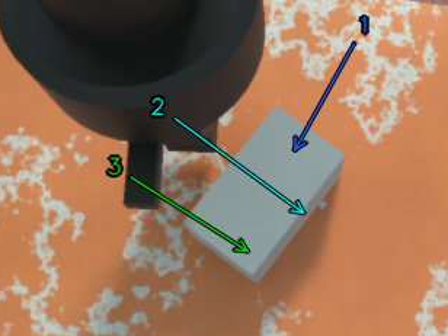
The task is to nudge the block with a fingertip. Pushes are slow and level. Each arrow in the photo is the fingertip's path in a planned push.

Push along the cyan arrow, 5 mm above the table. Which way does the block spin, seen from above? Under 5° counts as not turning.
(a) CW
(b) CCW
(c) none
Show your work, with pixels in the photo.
The push goes from (174, 118) to (303, 212).
In the photo, it goes mostly right.
The center of mass is at (266, 197). Projected to the push's height, it's at (267, 202).
The push's line passes above the center of mass.
Pushing right, above the center of mass, turns it clockwise.
Answer: a
